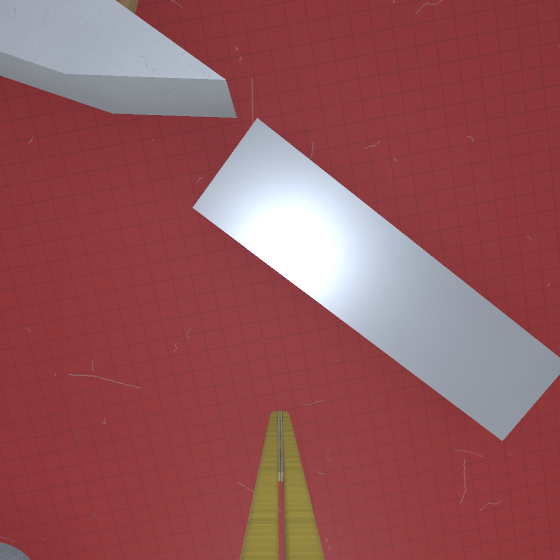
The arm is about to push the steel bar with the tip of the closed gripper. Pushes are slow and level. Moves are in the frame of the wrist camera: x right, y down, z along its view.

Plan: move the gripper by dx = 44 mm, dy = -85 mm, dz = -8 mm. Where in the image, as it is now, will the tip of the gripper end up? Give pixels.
(390, 208)

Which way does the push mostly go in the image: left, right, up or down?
up

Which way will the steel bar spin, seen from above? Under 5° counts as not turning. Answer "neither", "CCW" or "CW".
CW
